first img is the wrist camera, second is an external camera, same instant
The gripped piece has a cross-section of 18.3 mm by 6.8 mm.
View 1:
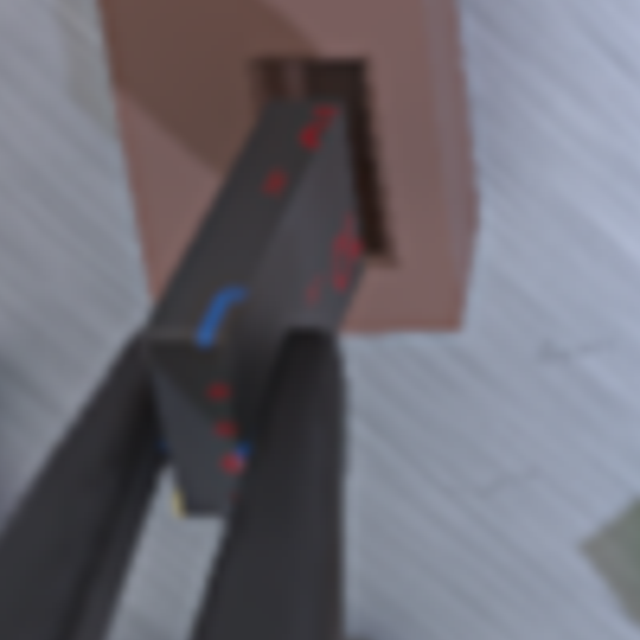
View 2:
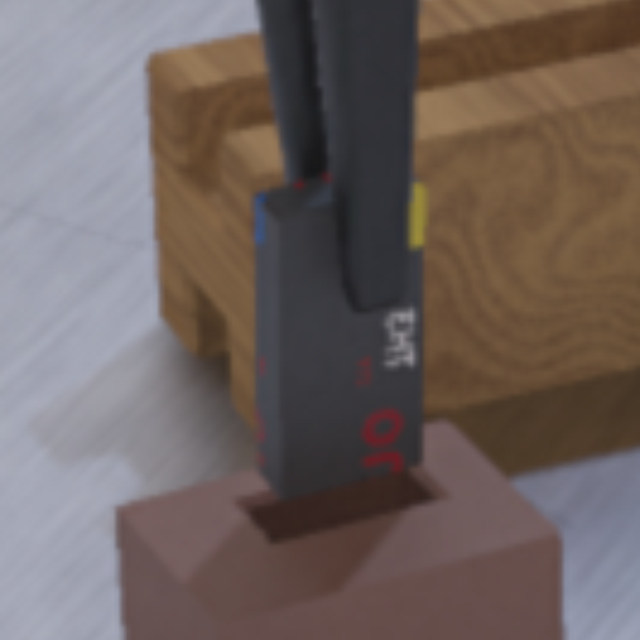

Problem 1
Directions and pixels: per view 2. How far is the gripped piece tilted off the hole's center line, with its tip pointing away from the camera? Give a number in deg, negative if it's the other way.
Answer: 5
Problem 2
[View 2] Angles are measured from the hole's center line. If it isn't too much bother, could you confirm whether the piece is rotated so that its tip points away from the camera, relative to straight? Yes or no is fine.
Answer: Yes
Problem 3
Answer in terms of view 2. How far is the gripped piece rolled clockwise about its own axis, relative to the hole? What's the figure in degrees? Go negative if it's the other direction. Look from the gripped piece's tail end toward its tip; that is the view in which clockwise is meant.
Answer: 0
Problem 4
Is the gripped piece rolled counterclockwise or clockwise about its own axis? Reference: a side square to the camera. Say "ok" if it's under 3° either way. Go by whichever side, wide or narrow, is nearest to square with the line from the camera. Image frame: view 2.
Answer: counterclockwise
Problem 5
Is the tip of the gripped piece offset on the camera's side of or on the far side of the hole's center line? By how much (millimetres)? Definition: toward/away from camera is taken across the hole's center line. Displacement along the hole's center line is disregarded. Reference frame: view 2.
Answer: 0 mm
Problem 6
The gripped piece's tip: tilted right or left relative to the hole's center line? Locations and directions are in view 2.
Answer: left
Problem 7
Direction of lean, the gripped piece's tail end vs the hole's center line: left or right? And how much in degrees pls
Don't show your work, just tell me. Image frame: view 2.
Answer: right, 2°
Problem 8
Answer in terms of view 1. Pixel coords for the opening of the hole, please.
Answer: (323, 165)
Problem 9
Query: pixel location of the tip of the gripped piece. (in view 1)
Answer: (318, 184)
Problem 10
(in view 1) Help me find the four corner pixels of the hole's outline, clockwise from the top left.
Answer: (257, 66), (361, 63), (387, 260), (287, 262)
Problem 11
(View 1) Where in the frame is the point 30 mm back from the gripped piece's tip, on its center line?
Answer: (230, 367)
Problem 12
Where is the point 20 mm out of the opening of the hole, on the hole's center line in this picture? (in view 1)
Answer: (289, 279)
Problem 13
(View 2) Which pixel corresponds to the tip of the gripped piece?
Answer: (340, 471)
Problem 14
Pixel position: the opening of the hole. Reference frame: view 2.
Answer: (341, 498)
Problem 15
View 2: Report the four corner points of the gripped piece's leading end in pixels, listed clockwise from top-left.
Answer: (262, 475), (396, 440), (417, 466), (283, 501)
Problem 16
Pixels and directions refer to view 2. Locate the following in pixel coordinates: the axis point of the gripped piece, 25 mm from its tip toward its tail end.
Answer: (339, 290)
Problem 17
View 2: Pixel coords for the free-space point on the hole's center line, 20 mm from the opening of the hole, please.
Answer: (334, 347)
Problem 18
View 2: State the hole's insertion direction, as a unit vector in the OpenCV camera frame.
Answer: [0.06, 0.92, 0.38]
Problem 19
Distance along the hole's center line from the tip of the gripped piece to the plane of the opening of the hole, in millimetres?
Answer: 4 mm
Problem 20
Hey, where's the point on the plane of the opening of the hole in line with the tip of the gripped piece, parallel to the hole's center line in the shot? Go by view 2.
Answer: (341, 498)
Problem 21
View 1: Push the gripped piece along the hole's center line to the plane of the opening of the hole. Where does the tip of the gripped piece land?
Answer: (324, 165)
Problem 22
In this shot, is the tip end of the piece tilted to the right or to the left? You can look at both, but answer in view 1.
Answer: It's tilted to the right.
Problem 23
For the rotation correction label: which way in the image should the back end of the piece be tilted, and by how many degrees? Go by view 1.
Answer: Right, 5°
